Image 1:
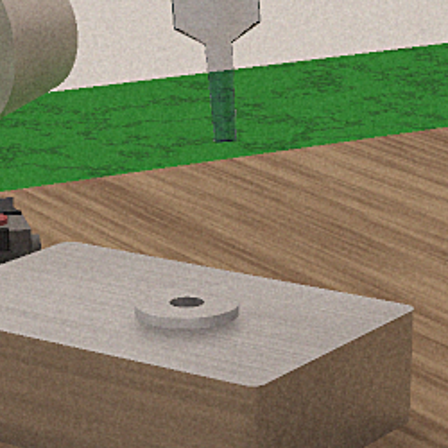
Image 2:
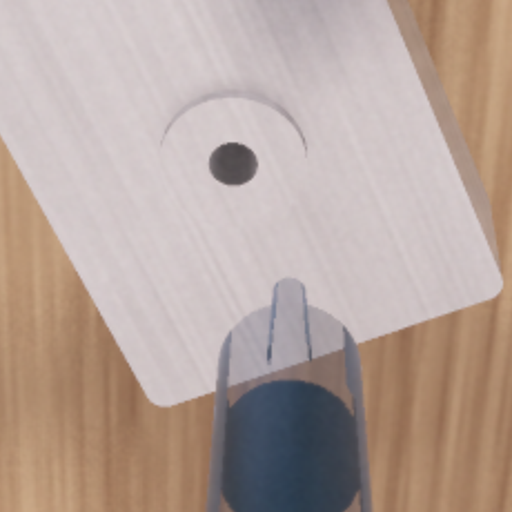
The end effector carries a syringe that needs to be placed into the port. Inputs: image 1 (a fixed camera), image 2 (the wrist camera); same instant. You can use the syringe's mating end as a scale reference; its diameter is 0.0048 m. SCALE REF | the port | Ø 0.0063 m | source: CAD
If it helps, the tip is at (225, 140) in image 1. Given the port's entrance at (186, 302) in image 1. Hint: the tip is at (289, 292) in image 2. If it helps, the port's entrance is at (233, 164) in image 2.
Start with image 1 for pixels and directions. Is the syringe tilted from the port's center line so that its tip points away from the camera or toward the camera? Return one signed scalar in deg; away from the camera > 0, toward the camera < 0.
-8
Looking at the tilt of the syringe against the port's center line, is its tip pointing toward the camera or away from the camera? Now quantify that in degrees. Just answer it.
toward, 8°
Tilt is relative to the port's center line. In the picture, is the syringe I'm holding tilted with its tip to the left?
No
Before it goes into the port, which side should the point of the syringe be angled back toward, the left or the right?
It should be angled back toward the left.
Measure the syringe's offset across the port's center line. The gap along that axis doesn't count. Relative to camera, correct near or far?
Near
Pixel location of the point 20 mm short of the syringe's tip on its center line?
(216, 21)
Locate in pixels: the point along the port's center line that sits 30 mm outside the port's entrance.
(184, 133)
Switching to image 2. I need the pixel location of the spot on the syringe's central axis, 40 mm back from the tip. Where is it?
(289, 465)
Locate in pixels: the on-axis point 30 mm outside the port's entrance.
(222, 291)
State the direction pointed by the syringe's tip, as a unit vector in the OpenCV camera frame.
[0.00, -0.40, 0.92]
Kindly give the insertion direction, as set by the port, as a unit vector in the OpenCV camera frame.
[0.01, -0.54, 0.84]
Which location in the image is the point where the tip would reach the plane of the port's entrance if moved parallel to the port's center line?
(292, 173)
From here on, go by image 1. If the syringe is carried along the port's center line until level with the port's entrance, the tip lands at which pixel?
(226, 297)
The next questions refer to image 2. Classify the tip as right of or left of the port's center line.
right
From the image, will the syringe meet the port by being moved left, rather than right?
Yes
